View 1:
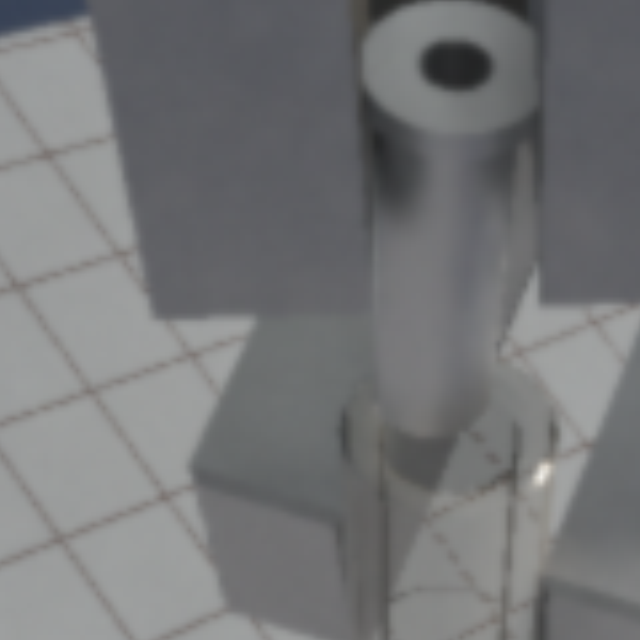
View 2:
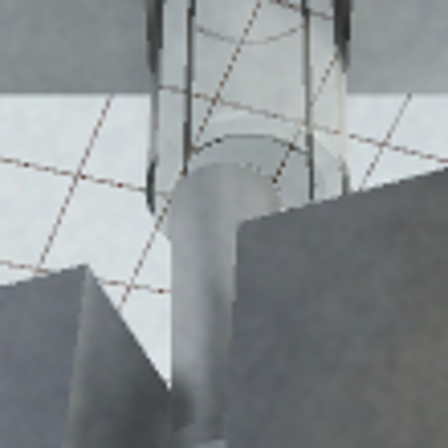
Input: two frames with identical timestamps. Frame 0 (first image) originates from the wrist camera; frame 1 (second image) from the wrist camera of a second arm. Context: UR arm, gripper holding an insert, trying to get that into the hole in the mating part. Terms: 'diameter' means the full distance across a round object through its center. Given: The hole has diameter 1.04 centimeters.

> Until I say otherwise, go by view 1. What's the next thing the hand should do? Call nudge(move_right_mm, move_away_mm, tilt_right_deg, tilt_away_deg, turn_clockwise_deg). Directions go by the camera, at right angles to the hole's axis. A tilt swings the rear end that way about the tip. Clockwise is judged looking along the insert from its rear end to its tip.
nudge(1.3, -1.4, -2, 0, 0)
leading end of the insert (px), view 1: [432, 391]
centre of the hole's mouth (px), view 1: [449, 427]
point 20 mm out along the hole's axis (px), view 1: [455, 217]
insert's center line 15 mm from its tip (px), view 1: [443, 234]
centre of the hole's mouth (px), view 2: [248, 196]
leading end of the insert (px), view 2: [225, 206]
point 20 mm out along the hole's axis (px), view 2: [248, 390]
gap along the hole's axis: 2.1 mm
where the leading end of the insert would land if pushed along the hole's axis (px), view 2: [226, 187]
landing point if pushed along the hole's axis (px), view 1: [431, 411]
